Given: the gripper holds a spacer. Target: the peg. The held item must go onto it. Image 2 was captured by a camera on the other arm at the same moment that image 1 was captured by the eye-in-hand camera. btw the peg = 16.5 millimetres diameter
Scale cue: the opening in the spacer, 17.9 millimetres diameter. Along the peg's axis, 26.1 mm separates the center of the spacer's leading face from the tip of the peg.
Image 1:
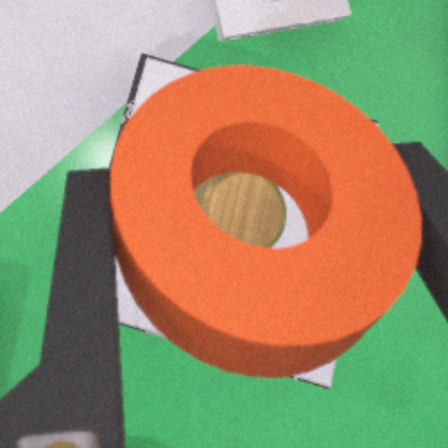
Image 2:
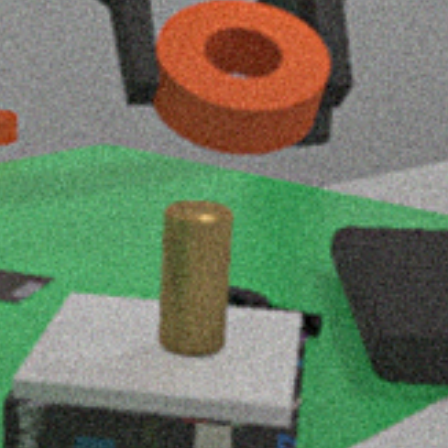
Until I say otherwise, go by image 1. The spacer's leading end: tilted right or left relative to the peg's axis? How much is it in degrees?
Right, 1.5°
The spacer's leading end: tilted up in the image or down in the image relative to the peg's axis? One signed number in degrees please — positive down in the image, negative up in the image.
31.5
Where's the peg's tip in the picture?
[245, 212]
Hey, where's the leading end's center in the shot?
[244, 226]
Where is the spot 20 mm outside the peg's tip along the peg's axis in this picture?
[276, 224]
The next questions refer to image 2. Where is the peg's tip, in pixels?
[198, 207]
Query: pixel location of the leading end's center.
[232, 98]
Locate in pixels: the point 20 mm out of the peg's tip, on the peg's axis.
[203, 124]
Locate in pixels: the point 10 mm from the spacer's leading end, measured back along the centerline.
[240, 65]
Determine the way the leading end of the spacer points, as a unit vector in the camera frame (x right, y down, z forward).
[-0.06, 0.65, 0.76]
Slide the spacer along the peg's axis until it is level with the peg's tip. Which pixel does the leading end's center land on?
[225, 207]
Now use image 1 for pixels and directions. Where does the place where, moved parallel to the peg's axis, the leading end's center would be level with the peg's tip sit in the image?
[212, 210]
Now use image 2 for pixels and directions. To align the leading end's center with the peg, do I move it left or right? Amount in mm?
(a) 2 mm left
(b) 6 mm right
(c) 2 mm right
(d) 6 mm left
d
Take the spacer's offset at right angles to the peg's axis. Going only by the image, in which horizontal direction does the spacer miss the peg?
Rightward
